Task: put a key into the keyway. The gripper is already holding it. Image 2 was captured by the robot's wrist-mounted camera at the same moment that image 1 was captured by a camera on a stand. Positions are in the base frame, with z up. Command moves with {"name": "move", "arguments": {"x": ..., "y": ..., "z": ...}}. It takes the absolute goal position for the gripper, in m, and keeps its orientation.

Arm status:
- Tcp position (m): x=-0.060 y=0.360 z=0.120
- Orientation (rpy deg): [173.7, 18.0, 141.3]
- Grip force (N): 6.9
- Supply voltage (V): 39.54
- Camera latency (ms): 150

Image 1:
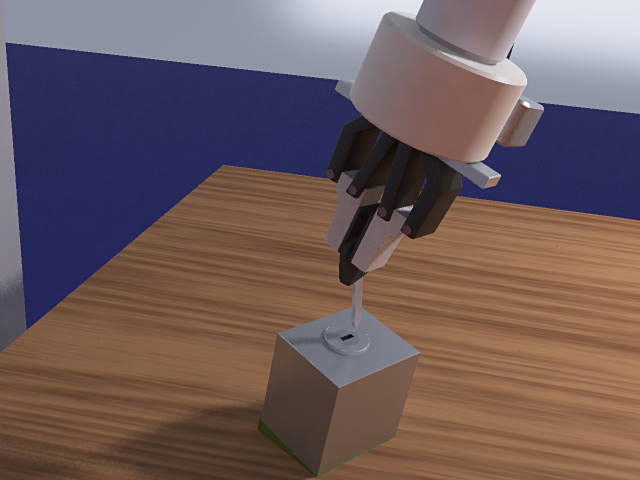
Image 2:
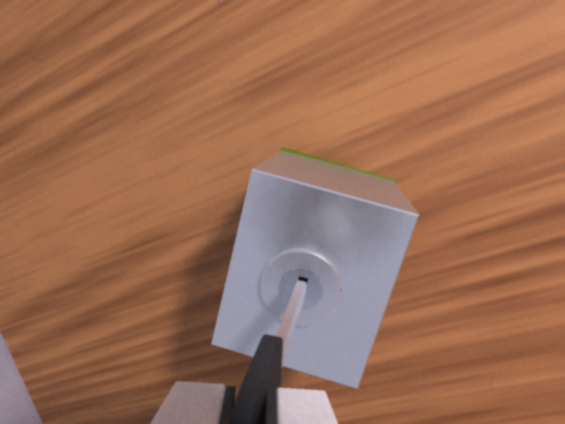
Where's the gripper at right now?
x=-0.060 y=0.360 z=0.120

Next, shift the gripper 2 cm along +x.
{"name": "move", "arguments": {"x": -0.040, "y": 0.360, "z": 0.120}}
